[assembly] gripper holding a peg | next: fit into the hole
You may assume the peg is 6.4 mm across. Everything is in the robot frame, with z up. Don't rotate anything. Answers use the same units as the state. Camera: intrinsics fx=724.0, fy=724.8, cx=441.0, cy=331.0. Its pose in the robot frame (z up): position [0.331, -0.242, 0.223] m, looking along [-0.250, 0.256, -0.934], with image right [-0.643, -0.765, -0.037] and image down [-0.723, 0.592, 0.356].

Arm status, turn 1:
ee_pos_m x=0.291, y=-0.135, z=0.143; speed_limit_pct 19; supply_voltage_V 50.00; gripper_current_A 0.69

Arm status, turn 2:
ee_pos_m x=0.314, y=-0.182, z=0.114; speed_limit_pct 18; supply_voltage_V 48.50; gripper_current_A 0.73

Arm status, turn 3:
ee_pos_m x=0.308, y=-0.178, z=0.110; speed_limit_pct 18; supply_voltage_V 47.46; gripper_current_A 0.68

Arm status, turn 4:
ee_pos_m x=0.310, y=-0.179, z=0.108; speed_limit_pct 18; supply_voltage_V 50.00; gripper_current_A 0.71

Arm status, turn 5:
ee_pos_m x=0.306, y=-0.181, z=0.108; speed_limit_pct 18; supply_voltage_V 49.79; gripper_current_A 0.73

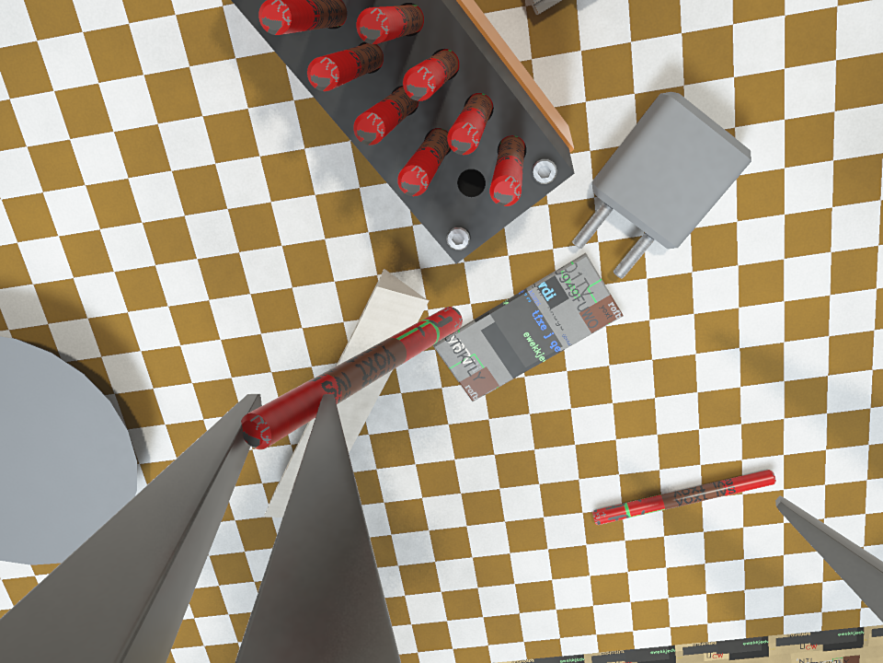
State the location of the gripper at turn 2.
x=0.314, y=-0.182, z=0.114
